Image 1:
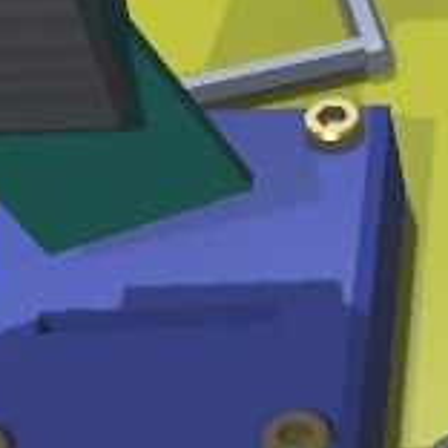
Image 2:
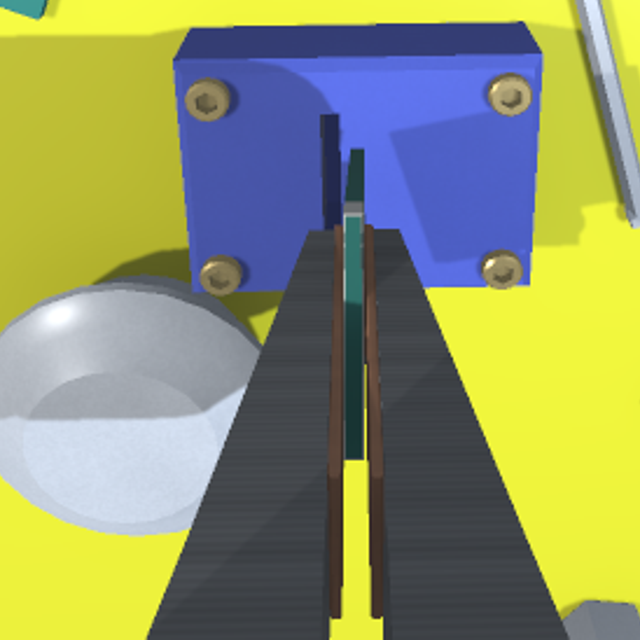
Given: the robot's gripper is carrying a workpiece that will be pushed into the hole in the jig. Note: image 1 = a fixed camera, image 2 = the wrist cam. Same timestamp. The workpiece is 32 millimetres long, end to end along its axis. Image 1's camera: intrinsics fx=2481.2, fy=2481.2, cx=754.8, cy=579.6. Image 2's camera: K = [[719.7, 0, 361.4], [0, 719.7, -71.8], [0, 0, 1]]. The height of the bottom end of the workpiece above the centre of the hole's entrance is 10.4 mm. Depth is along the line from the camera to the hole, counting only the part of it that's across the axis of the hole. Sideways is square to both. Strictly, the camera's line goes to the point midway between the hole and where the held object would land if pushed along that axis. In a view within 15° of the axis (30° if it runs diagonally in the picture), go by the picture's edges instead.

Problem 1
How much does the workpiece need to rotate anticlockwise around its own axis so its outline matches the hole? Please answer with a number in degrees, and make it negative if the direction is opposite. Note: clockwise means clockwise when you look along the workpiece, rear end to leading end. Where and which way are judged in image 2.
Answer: 1
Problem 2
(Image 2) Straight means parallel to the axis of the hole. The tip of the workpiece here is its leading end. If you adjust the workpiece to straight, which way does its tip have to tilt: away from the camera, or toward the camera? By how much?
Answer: Toward the camera, 20 degrees
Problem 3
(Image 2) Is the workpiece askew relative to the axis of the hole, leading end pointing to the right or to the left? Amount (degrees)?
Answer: 2° right
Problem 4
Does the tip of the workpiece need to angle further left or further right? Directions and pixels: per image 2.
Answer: Further left
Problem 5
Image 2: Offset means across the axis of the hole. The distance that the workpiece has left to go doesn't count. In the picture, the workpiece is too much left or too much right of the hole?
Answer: Too much right
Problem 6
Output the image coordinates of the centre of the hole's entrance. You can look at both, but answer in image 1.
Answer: (158, 317)
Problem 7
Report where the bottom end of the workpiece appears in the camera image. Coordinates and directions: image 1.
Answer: (150, 217)
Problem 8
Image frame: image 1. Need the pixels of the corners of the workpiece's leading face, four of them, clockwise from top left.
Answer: (52, 242), (254, 176), (252, 190), (49, 257)
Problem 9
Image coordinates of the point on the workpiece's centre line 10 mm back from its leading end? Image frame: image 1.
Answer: (94, 150)
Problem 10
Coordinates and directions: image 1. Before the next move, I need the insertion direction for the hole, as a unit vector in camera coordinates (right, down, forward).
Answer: [0.03, 0.61, 0.79]
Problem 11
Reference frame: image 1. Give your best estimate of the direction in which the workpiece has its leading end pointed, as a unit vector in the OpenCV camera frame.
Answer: [0.38, 0.54, 0.75]
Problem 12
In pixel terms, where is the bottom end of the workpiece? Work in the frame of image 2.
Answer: (357, 232)
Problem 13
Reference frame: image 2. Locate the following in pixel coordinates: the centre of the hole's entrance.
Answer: (331, 184)
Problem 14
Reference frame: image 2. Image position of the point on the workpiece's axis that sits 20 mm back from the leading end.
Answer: (355, 288)
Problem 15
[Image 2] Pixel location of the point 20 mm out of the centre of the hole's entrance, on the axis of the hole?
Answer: (327, 274)
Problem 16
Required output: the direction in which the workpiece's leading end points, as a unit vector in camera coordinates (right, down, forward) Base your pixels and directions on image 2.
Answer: [0.01, 0.09, 1.00]
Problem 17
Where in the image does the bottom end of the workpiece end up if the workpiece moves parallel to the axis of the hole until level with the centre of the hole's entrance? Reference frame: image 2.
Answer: (357, 189)
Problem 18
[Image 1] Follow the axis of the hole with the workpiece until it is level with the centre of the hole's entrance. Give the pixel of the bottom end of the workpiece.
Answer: (173, 289)
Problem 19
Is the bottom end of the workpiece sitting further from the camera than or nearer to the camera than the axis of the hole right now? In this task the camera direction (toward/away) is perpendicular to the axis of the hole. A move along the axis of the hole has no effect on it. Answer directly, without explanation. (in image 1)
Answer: Further
